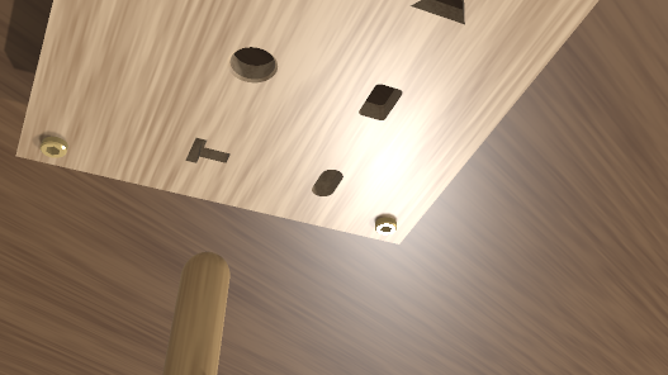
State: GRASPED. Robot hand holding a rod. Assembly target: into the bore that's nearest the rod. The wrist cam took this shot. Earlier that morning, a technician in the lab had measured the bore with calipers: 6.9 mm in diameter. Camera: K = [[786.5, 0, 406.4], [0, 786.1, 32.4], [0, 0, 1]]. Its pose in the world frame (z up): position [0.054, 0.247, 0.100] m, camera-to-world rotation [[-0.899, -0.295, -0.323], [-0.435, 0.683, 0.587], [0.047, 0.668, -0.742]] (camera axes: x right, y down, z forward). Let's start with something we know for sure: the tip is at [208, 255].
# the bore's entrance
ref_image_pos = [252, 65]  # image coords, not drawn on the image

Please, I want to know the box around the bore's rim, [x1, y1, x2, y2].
[230, 49, 275, 80]
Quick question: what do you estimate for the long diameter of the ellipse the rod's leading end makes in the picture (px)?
22 px
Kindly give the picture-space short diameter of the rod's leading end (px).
12 px
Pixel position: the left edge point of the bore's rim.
[230, 62]
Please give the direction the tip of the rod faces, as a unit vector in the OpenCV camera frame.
[-0.05, -0.67, 0.74]
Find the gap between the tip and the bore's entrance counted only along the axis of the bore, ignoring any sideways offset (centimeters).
3.55 cm
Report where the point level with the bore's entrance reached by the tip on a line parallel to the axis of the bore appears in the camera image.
[241, 51]
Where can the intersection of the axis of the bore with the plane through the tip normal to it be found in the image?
[224, 269]
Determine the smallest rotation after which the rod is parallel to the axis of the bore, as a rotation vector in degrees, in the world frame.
[0, 0, 0]
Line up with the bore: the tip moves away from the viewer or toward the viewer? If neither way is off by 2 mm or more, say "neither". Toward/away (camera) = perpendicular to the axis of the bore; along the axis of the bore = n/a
away
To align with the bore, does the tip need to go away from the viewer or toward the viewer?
away
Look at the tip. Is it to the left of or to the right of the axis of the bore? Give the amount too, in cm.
left, 0.20 cm
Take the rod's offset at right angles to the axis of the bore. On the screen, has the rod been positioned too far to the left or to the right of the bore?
It has been positioned too far to the left.
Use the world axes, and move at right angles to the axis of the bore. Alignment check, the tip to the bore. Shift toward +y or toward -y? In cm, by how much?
+y, 0.21 cm
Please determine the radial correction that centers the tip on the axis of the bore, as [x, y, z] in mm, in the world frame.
[-2.5, 2.1, 0.0]
